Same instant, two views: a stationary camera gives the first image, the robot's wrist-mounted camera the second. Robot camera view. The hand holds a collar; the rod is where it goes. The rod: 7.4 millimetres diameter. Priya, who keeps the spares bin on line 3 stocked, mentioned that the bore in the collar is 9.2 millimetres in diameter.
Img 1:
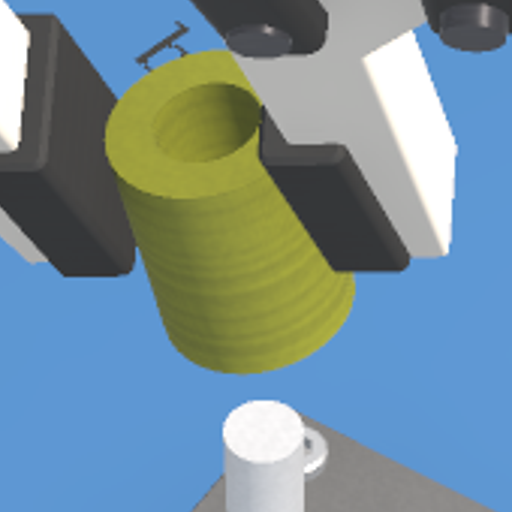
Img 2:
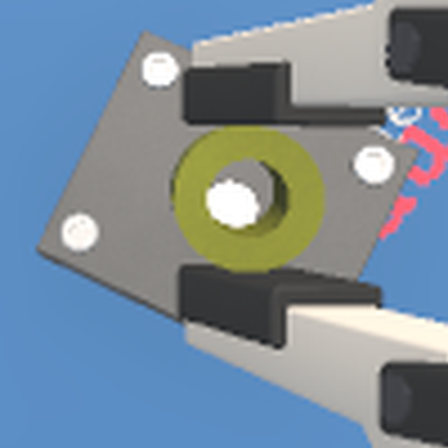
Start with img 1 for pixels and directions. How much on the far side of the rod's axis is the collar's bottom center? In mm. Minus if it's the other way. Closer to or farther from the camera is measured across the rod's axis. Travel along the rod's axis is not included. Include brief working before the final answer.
Bottom at (259, 302), rod at (263, 431)
Gap along the axis ≈ 17.7 mm
Pushed straight on, it lands at (262, 431)
Its miss has a component of 0.0 px nearer to the camera
Scale that way ≈ 8.44 px/mm
Offset = 0.0 / 8.44 = 0.0 mm
=> 0.0

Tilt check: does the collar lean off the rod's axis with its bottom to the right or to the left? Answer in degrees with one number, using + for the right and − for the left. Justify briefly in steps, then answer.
Bottom at (259, 302)
20 mm back along its center line: (210, 138)
If it were straight, that would be at (254, 140)
The difference has a component of 43.9 px to the left
At about 12.11 px/mm, that's 43.9 / 12.11 = 3.6 mm
Its back end leans asin(3.6 / 20) = 10° that way, so its bottom points to the right
=> 10

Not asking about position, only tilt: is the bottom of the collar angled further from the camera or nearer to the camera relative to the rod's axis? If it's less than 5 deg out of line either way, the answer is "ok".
ok
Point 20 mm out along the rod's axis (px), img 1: (259, 284)
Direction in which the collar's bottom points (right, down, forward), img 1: [0.20, 0.57, 0.80]
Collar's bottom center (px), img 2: (237, 190)
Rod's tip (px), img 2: (229, 208)
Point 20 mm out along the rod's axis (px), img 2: (238, 187)
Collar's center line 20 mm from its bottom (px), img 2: (247, 198)
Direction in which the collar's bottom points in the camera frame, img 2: [0.20, -0.01, 0.98]
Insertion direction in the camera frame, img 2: [0.19, 0.17, 0.97]
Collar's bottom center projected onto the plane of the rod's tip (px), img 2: (230, 208)
